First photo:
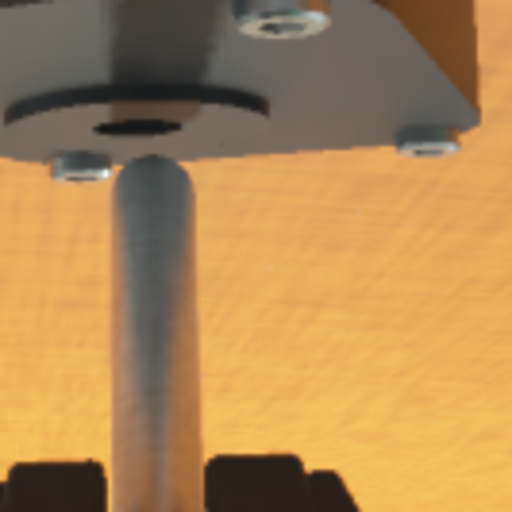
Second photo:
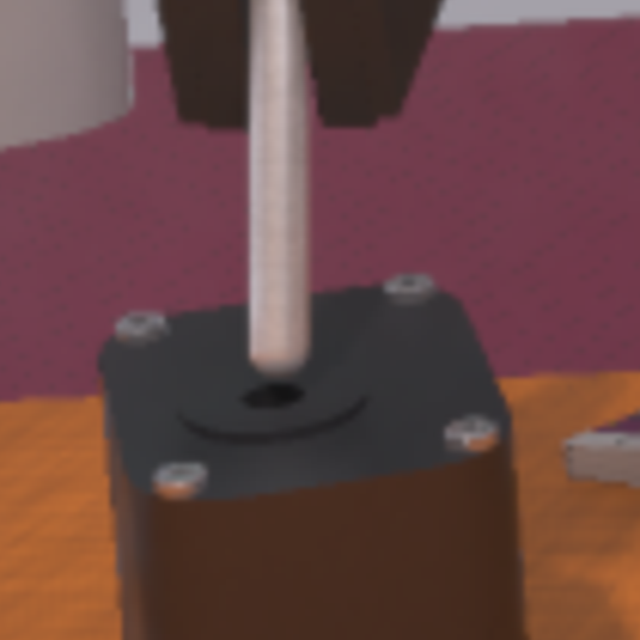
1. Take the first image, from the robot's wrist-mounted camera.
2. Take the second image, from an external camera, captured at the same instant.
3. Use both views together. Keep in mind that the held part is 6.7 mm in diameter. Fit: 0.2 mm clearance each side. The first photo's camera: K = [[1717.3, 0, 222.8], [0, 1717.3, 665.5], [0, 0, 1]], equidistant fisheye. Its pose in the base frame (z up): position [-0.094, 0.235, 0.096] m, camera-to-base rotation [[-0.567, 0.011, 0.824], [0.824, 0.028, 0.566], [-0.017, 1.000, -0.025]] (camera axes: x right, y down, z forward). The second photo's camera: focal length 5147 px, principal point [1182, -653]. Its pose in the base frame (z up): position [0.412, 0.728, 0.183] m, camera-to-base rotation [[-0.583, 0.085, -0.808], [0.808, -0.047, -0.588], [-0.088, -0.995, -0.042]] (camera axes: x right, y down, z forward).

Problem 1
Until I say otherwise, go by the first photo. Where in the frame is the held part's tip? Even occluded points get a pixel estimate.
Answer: [152, 161]

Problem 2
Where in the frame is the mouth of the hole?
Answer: [137, 128]

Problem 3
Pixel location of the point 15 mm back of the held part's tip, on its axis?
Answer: [155, 332]

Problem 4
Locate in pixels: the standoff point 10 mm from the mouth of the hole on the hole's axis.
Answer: [141, 254]

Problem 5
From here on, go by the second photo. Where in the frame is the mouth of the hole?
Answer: [273, 396]

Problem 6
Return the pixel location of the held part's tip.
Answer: [279, 378]

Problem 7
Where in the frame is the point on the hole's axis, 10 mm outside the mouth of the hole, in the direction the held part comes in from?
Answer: [266, 312]

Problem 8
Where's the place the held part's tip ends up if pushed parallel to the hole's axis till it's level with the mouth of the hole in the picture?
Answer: [281, 399]

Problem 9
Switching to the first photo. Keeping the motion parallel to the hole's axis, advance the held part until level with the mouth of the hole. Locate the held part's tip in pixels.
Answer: [151, 130]

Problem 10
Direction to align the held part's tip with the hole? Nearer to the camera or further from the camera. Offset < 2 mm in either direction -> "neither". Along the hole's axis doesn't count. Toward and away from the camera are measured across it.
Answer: neither

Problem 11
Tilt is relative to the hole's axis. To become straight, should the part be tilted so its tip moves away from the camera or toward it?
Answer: It should be tilted so its tip moves toward the camera.

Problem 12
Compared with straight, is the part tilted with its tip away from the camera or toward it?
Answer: It's tilted with its tip away from the camera.
